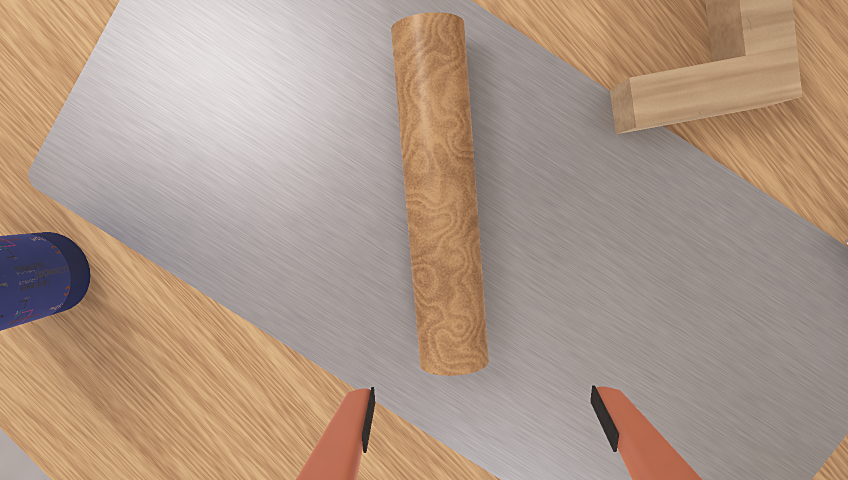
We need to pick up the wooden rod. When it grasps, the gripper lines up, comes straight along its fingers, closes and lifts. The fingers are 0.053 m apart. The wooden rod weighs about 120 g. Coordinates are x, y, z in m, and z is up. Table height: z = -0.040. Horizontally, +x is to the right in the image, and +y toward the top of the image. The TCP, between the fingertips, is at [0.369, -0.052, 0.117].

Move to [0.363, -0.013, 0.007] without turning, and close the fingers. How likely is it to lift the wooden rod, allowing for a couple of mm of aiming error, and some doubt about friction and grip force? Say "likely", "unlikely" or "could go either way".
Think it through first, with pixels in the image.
Open fingertips: [392, 217] and [504, 214]
Their height above the table: 0.047 m
Way in: clear.
Between the pads: nothing. They close 0.009 m short of it.
Answer: unlikely
